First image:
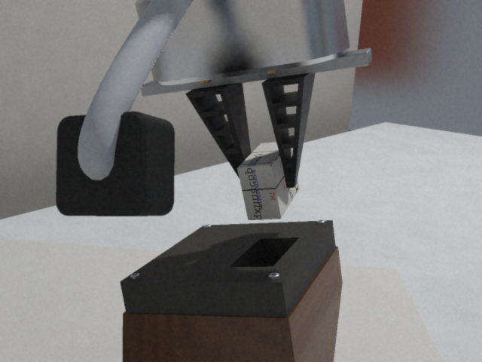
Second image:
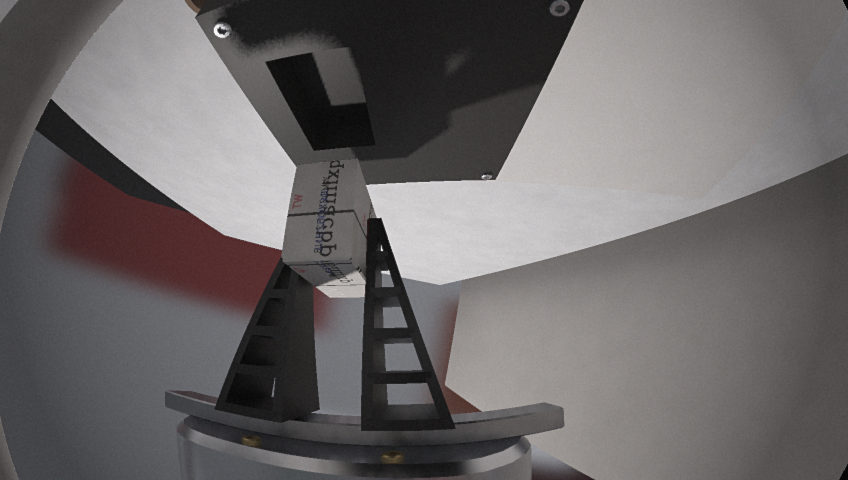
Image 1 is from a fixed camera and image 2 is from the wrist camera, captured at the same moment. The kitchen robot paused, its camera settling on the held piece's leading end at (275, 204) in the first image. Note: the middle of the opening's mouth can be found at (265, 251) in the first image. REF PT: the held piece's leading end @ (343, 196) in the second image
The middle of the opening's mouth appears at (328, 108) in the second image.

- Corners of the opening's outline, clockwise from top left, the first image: (228, 267), (260, 238), (299, 237), (272, 266)
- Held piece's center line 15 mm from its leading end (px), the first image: (270, 178)
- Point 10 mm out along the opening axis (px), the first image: (263, 232)
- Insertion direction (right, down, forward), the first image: [0.14, 0.97, 0.18]
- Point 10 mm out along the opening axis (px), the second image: (325, 136)
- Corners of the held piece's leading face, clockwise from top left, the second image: (299, 164), (356, 158), (377, 221), (334, 224)
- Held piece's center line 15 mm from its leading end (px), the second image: (340, 238)
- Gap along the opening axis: 18.5 mm
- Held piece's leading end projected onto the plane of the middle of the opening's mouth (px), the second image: (346, 149)
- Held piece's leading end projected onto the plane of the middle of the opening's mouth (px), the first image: (279, 237)
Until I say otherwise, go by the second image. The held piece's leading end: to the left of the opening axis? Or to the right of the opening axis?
Right
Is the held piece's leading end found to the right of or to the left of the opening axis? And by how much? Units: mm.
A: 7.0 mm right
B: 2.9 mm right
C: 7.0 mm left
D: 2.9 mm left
A
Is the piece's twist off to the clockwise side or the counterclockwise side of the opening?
counterclockwise
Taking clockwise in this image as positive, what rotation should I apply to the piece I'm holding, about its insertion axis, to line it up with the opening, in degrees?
+2°
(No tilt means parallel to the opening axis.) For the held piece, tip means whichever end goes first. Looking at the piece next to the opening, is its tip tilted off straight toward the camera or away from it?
Its tip is tilted off away from the camera.
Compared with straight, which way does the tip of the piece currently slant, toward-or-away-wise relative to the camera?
Away from the camera
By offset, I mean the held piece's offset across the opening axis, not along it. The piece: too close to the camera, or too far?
Too far
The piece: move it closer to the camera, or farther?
Closer
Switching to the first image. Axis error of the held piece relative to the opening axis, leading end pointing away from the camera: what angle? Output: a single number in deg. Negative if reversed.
+8
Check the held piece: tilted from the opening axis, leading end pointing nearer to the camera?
No
